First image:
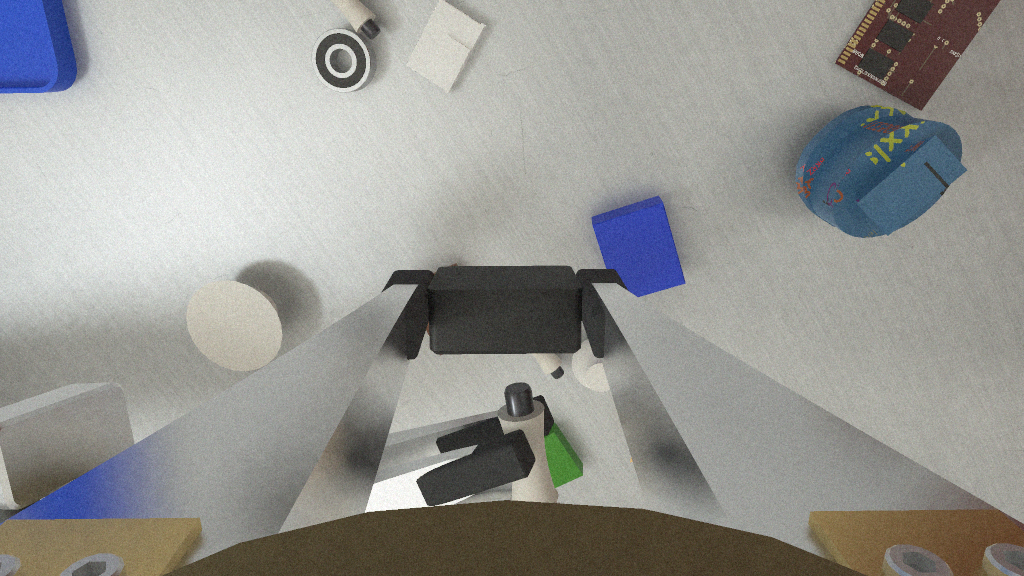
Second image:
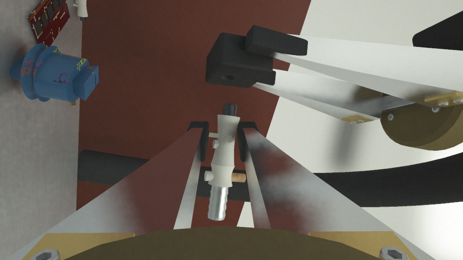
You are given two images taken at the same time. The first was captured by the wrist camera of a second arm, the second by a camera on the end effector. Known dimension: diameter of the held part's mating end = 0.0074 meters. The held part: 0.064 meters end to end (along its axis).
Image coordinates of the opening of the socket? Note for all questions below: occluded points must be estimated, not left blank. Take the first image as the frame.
(511, 332)

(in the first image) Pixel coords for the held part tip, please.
(517, 387)

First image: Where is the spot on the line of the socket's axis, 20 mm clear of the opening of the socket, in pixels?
(512, 402)

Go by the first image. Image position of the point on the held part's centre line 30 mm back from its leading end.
(532, 485)

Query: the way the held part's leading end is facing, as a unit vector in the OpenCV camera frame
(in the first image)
[-0.14, -0.95, -0.26]

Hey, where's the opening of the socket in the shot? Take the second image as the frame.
(227, 77)

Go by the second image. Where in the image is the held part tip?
(230, 104)

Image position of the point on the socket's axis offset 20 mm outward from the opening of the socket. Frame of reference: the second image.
(226, 112)

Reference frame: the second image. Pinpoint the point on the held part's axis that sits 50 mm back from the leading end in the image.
(219, 193)

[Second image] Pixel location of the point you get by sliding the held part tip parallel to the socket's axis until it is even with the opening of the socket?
(231, 79)

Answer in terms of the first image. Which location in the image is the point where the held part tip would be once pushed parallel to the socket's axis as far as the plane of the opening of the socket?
(517, 334)

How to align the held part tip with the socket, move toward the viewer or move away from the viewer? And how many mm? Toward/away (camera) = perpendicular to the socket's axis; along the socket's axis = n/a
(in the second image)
Toward, 1.9 mm

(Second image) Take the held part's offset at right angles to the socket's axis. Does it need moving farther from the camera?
No.

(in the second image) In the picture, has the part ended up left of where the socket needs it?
No

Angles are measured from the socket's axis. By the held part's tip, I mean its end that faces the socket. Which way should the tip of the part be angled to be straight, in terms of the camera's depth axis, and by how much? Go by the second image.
Away from the camera, 7°

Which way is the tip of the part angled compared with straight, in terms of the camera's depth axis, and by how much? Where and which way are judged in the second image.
Toward the camera, 7°

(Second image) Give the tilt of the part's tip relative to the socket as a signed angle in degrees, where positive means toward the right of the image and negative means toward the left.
+5°

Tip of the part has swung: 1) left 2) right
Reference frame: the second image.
2

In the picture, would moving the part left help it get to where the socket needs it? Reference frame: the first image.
Yes

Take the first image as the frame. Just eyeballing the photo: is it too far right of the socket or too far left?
It's too far right.
